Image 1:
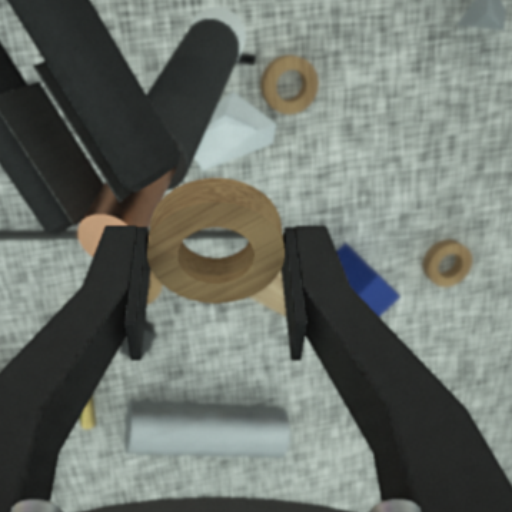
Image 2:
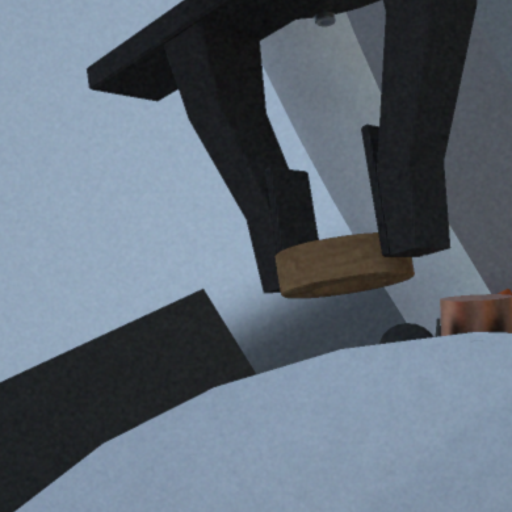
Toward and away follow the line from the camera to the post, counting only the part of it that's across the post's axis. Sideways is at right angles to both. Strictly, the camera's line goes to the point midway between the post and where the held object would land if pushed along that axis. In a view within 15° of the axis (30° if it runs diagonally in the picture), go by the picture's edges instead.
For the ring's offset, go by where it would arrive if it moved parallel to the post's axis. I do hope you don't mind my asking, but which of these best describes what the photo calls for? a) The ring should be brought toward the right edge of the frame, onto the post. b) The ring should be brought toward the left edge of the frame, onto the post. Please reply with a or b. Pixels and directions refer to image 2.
a

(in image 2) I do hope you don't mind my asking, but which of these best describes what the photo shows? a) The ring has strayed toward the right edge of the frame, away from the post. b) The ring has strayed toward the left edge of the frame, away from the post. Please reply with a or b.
b

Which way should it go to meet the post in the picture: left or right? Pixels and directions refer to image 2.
Right

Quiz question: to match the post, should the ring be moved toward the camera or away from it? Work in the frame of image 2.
Toward it

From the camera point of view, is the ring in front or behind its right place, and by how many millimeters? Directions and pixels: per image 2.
Behind, 9 mm

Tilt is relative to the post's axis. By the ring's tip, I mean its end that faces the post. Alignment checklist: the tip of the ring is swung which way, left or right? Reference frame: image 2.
right

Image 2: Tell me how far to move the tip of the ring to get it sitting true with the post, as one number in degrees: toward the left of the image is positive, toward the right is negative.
7°

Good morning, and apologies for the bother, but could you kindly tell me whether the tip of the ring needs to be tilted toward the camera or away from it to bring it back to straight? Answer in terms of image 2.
Away

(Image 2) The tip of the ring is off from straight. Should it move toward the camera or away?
away
